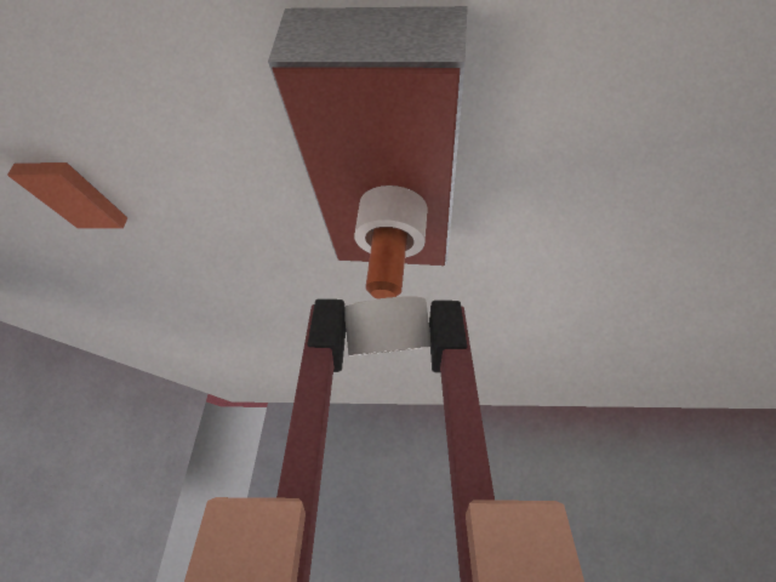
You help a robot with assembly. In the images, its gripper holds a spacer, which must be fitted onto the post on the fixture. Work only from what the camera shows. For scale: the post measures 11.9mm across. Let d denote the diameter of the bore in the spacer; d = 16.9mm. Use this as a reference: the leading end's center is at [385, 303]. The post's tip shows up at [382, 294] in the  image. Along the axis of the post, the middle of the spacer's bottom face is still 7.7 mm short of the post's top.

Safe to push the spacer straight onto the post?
Not yet. Swing the spacer's tail end 13° left and 17° towards the camera, pivoting on its leading end. Shift the spacer 11 mm away from the camera. Then push it straight on.
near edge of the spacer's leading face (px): [388, 297]
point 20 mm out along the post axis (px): [375, 354]
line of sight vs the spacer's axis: 83°
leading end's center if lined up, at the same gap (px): [380, 316]
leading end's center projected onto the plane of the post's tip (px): [387, 280]
